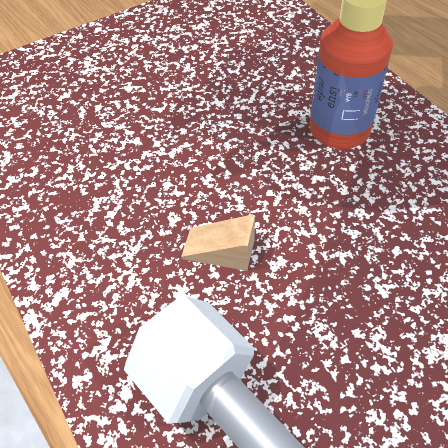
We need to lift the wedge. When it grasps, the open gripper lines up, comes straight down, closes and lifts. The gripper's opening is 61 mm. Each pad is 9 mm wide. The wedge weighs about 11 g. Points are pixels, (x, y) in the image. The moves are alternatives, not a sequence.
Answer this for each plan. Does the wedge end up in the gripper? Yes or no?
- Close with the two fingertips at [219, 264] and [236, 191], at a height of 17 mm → Yes
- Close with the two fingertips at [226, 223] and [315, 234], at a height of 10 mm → No
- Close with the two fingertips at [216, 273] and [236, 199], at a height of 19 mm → Yes
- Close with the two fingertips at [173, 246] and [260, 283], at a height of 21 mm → No
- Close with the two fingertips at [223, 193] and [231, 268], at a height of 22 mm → No
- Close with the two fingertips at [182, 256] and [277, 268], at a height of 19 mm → No
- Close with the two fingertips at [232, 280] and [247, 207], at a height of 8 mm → Yes
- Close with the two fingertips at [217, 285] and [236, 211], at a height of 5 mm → Yes
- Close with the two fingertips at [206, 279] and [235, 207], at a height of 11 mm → Yes
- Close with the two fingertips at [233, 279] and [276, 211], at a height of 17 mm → No
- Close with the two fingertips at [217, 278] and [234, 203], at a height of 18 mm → Yes
